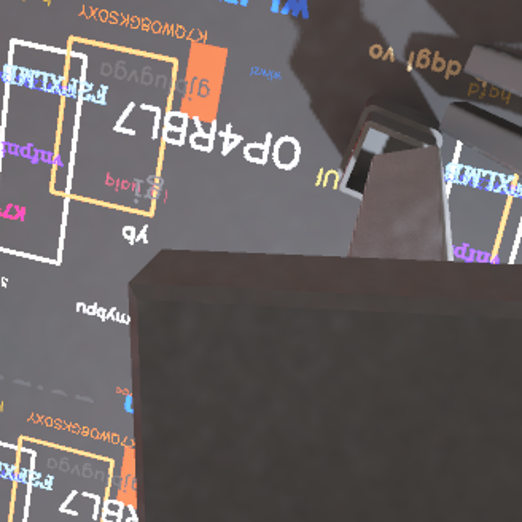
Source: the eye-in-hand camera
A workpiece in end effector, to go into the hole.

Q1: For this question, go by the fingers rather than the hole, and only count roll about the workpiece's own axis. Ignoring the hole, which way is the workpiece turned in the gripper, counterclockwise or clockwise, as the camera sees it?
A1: It's turned counterclockwise in the gripper.

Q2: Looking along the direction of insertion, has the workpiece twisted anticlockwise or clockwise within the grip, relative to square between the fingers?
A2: anticlockwise

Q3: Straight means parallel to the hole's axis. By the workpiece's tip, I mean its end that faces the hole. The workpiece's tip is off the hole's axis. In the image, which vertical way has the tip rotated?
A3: Up

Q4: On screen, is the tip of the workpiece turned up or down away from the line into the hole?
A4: up

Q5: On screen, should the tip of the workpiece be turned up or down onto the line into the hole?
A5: down

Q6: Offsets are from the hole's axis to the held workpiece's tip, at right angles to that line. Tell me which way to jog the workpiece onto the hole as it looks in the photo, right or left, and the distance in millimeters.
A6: Left, 7 millimeters

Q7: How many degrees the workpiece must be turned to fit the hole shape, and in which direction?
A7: 32° clockwise
